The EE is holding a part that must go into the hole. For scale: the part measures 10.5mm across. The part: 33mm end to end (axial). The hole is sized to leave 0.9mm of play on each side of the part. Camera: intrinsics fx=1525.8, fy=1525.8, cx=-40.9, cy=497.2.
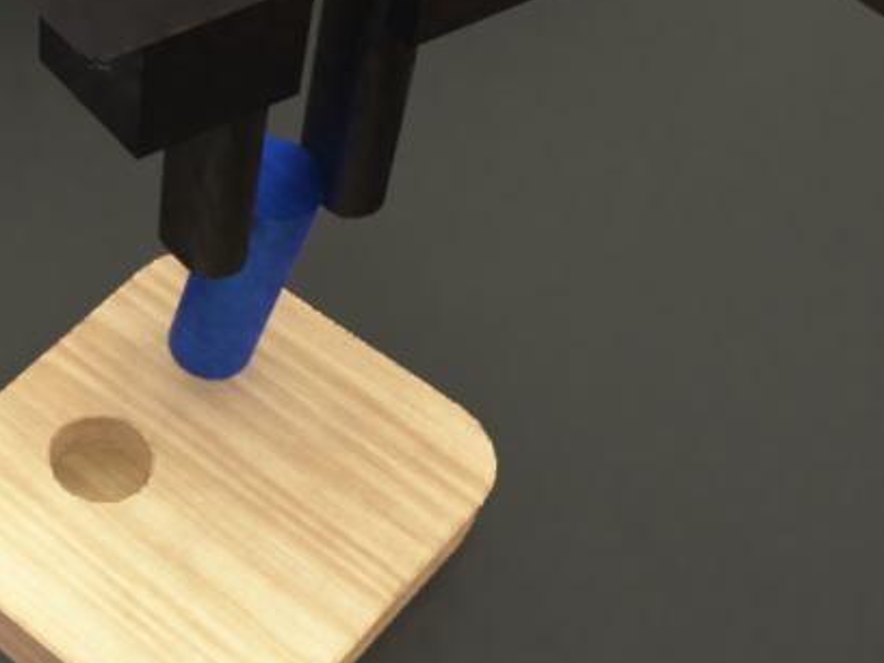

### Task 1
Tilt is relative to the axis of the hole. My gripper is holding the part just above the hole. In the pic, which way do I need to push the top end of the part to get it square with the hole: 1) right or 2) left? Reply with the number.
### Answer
2

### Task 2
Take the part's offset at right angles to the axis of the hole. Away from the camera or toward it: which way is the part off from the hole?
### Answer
away

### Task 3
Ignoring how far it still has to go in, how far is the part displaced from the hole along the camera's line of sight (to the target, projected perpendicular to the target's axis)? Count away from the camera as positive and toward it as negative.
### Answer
+18.2 mm

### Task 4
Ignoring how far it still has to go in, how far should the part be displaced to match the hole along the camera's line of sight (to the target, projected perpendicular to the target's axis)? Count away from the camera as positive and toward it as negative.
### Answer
-18.2 mm

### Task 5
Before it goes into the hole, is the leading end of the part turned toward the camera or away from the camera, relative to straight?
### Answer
away

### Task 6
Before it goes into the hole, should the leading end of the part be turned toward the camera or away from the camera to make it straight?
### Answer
toward

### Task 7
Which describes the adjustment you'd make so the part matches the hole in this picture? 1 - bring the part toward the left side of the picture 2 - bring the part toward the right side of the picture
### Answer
1

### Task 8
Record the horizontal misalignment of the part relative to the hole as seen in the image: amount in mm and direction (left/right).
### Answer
10.2 mm right

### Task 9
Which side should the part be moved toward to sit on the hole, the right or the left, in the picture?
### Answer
left
